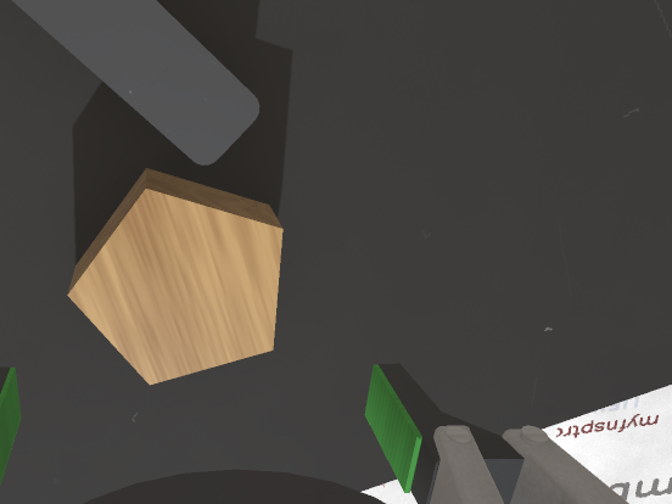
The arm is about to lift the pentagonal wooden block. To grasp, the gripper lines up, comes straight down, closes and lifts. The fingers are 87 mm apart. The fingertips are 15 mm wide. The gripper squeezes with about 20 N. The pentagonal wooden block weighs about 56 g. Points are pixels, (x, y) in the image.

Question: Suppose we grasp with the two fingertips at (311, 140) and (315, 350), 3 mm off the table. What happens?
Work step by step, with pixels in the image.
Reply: Way in: clear.
Between the pads: nothing. They close 8 mm to the side of it.
Answer: The fingers miss it, and close on air.
